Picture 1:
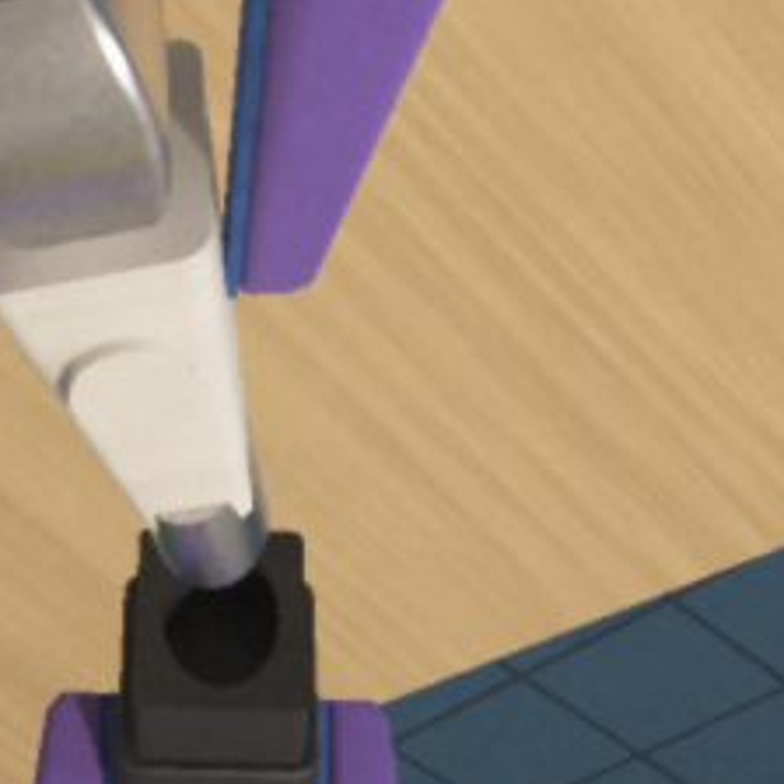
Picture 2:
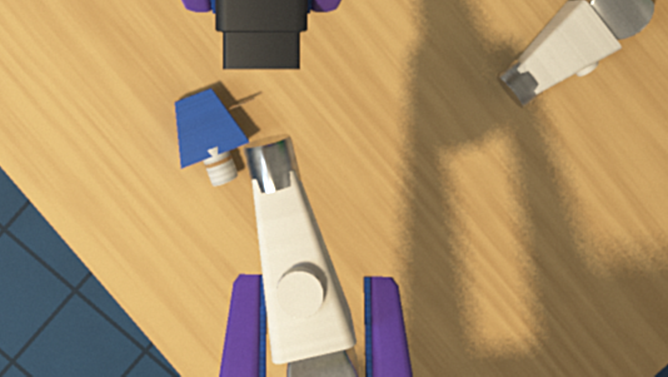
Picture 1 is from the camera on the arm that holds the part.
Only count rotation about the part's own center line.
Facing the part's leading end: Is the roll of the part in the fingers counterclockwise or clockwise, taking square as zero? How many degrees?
counterclockwise, 1°
